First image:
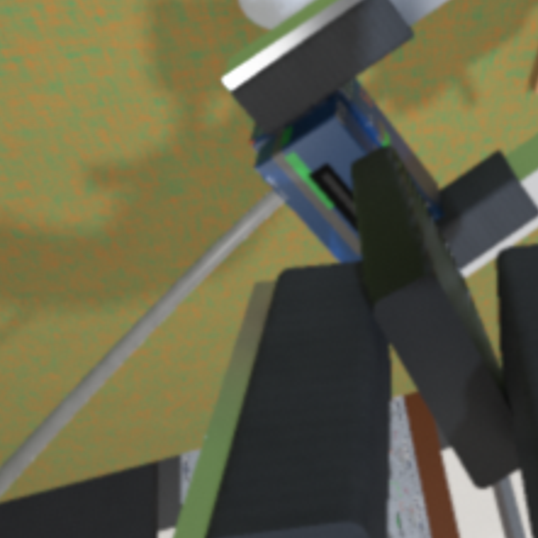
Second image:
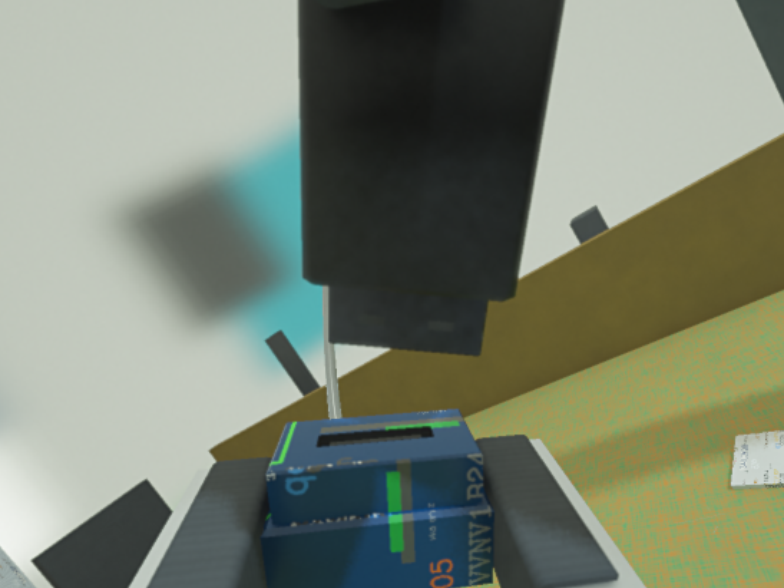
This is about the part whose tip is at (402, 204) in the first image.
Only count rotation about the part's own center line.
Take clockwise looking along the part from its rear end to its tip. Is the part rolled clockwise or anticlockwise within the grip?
Anticlockwise
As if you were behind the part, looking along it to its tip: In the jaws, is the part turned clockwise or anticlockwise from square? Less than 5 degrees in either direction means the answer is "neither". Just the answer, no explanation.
Anticlockwise
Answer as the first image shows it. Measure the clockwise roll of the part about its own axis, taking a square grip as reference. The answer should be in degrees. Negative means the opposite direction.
-22
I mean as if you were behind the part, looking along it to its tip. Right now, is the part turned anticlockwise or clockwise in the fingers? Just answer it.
Anticlockwise
